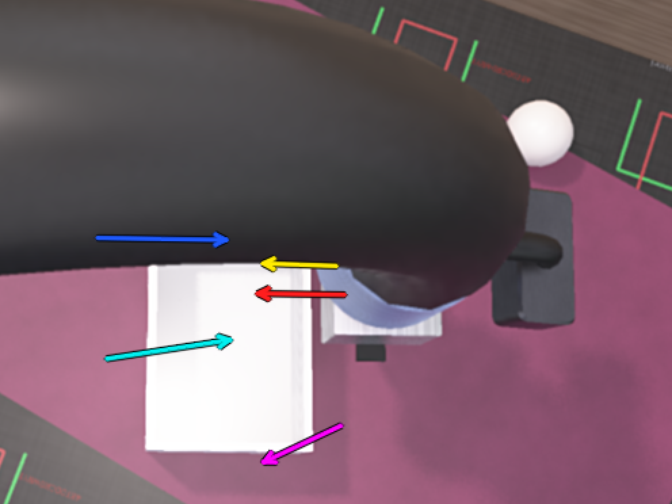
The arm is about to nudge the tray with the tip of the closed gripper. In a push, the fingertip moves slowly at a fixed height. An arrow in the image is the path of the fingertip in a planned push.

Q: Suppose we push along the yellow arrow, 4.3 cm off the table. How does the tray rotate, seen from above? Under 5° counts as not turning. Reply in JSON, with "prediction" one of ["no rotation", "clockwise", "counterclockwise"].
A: {"prediction": "counterclockwise"}

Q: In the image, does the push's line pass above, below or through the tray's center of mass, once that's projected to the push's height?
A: Above it

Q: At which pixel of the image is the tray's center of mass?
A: (224, 338)
